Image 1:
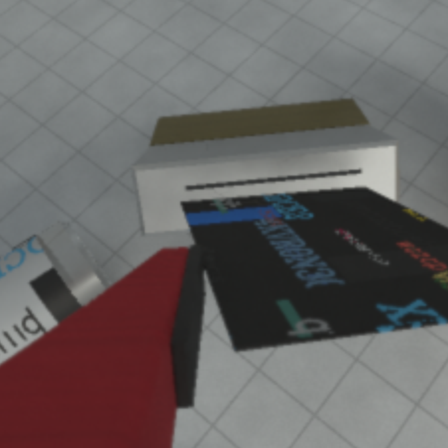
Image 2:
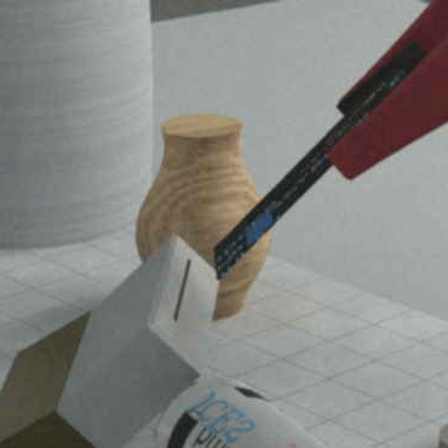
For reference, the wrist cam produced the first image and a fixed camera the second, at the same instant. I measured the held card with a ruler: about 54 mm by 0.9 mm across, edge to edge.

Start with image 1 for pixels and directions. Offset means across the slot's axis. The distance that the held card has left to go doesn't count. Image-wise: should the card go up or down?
Up
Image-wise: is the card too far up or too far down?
Too far down
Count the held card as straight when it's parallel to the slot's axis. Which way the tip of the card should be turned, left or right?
It should be turned to the right.
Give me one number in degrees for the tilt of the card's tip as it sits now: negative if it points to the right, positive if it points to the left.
+10.5°
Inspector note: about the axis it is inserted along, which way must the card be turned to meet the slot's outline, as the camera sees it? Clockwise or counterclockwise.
counterclockwise
